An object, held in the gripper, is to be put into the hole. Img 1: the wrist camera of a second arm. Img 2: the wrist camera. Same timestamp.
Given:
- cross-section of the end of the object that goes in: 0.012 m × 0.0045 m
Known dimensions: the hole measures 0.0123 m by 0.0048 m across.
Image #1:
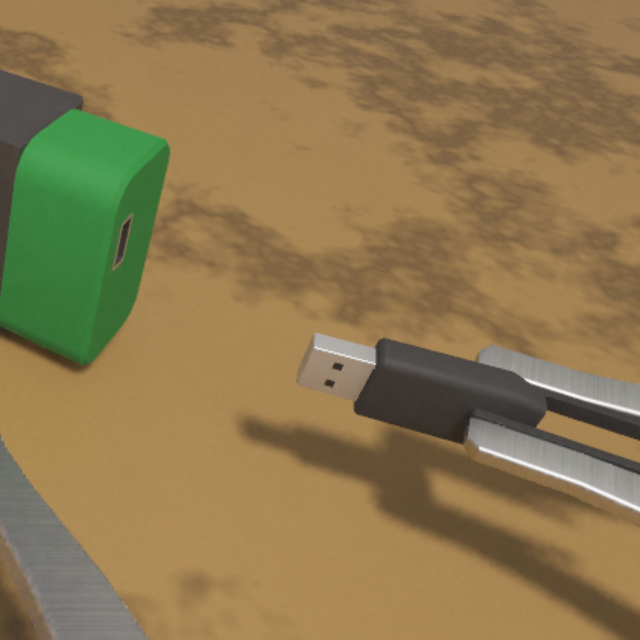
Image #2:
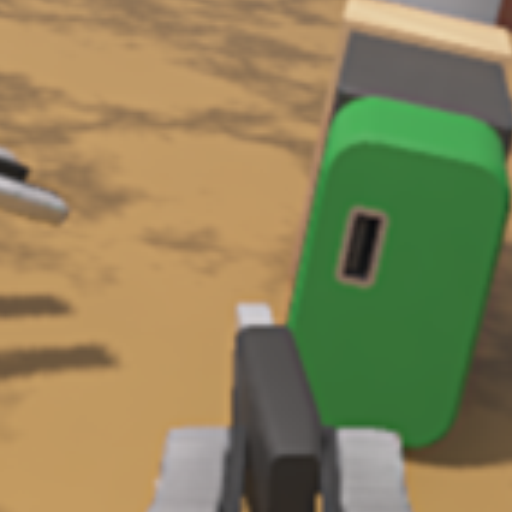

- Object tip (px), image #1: (305, 358)
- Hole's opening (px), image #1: (122, 242)
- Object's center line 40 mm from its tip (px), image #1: (519, 417)
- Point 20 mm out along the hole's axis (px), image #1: (201, 273)
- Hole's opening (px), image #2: (361, 247)
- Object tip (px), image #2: (250, 341)
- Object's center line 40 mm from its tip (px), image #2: (290, 493)
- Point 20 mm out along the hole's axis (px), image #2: (357, 289)
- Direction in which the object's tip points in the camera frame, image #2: [-0.20, -0.35, 0.92]
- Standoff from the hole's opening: 4.8 cm
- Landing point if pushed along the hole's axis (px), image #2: (281, 231)
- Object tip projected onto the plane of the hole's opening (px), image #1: (96, 271)
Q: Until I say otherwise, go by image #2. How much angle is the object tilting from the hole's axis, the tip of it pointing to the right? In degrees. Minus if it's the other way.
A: -14
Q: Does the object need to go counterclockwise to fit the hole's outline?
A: No
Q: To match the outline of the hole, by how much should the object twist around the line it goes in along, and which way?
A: Clockwise, 8°.
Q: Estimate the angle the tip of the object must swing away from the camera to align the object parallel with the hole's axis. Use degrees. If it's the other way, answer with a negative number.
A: 1
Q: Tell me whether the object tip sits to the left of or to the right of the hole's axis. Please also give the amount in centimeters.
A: Left, 1.5 cm
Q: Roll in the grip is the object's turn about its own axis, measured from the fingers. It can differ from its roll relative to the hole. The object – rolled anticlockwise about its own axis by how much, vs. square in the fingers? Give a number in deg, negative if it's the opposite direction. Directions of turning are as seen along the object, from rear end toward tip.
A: -2
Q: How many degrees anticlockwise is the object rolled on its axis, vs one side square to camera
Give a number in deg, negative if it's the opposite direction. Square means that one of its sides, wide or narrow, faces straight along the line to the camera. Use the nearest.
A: -16
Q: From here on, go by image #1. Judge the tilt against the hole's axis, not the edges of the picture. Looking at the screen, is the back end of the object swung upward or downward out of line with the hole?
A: upward
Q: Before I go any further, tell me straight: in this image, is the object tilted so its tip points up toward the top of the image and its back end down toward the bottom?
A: No
